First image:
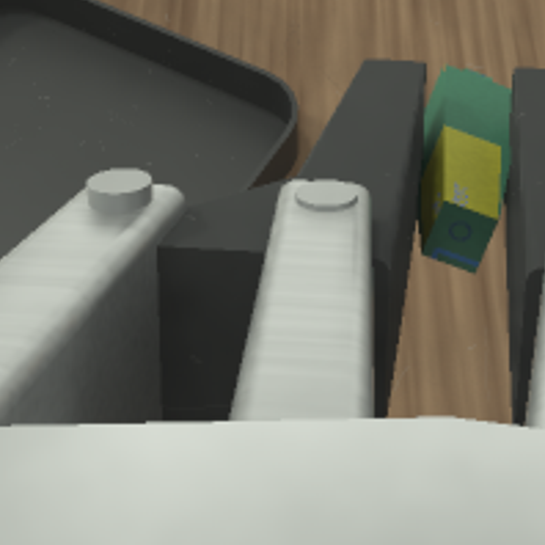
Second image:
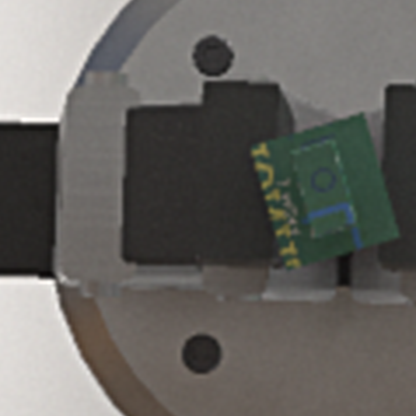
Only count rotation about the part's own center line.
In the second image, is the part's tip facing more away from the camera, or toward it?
toward
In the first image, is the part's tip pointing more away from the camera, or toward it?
away
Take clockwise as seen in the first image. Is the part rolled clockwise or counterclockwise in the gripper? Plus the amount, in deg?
clockwise, 18°
